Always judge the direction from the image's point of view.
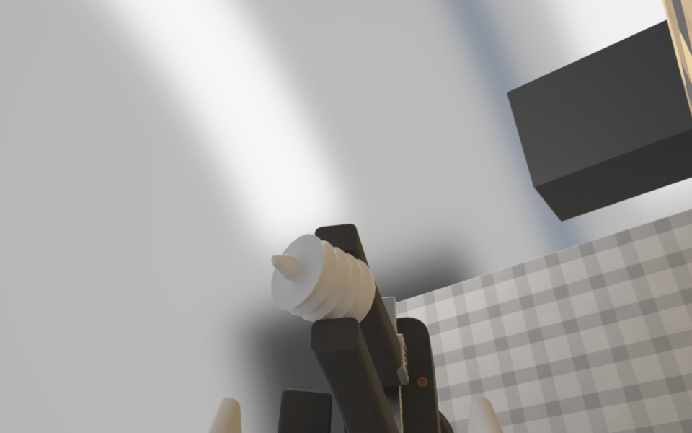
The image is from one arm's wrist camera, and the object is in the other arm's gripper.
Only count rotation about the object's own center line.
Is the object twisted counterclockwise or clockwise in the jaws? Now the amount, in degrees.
Counterclockwise, 17°
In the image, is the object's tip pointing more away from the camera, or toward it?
Toward
